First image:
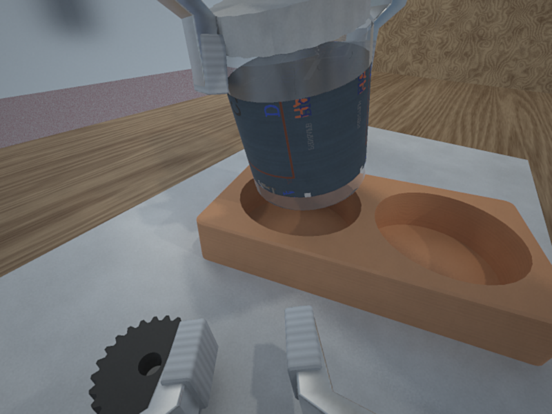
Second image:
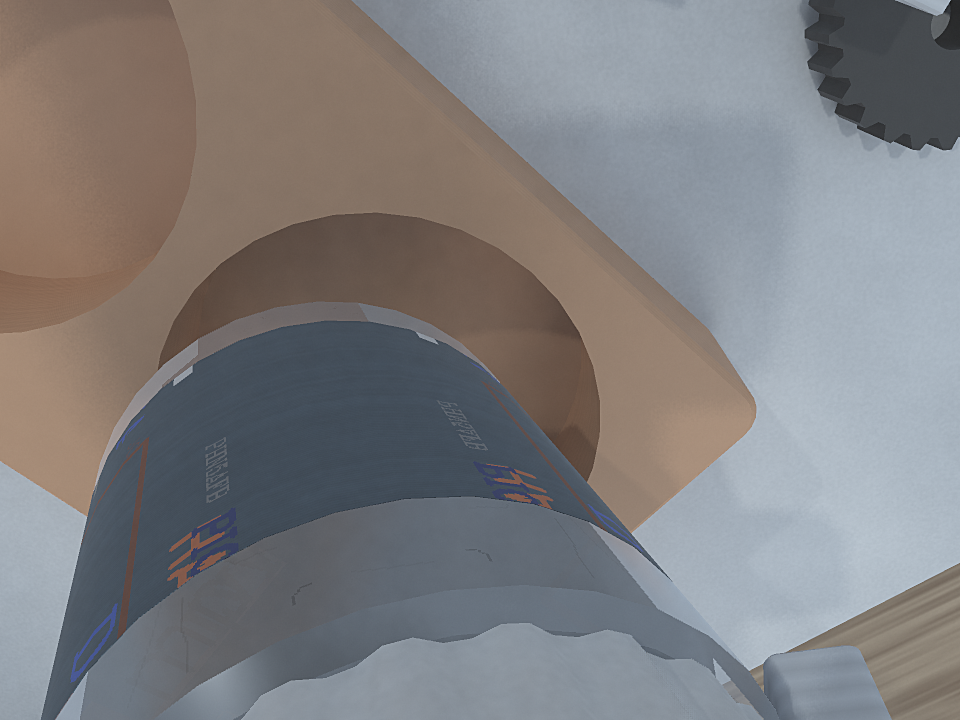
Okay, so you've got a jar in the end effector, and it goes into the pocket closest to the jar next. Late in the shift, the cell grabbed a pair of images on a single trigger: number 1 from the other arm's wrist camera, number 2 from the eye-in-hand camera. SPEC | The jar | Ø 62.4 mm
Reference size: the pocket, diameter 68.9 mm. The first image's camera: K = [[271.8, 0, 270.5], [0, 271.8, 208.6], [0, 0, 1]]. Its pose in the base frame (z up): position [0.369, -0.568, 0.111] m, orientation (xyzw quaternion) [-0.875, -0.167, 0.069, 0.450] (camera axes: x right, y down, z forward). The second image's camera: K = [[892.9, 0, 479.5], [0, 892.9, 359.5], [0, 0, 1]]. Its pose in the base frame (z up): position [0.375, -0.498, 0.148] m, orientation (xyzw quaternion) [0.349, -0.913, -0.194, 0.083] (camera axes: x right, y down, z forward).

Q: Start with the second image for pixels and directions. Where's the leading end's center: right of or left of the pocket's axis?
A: Left
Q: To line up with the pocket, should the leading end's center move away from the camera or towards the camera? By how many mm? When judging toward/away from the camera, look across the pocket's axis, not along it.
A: 8.0 mm towards
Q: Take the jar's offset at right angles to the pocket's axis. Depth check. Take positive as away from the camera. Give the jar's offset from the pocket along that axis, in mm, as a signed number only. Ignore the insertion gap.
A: +8.0
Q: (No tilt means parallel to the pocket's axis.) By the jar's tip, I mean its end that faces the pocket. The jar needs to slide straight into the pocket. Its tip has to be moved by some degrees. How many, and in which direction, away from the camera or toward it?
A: 8.0 degrees, toward the camera.
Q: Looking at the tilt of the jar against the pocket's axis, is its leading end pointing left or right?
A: Left
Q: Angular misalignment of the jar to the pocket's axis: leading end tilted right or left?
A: Left
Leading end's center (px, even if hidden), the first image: (308, 173)
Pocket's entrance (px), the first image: (299, 196)
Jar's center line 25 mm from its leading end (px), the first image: (303, 135)
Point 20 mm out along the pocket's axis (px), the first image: (303, 165)
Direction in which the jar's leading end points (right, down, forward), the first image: [0.20, 0.69, 0.70]
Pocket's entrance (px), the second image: (379, 429)
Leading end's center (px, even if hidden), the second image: (323, 501)
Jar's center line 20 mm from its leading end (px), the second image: (343, 575)
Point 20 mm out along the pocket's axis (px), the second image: (366, 501)
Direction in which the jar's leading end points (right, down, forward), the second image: [-0.28, -0.33, 0.90]
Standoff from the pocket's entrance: 10.4 mm
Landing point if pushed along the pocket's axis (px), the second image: (333, 464)
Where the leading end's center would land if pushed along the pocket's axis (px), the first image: (306, 188)
